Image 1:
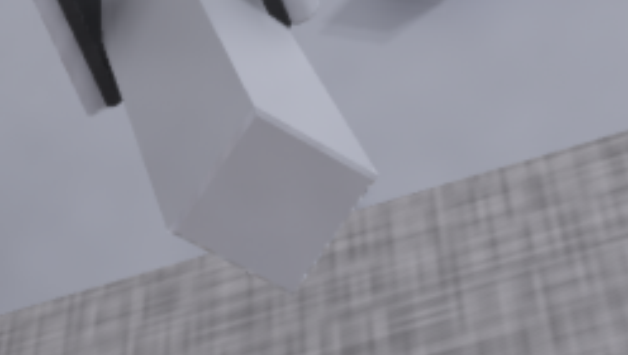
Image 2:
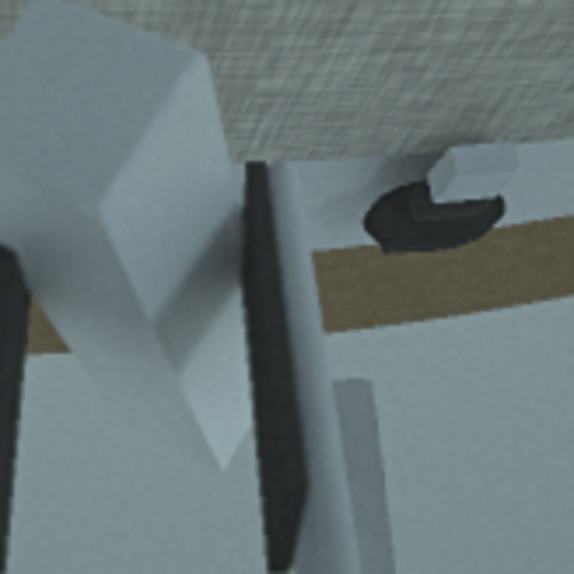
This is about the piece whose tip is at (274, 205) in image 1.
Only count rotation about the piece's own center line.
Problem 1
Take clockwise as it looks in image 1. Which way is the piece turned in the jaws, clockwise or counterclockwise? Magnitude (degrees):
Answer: Counterclockwise, 30°
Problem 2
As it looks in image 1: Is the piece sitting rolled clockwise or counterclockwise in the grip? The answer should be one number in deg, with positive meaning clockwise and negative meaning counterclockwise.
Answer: -30
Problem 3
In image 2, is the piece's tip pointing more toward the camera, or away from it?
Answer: Away
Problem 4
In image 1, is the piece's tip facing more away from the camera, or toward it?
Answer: Toward
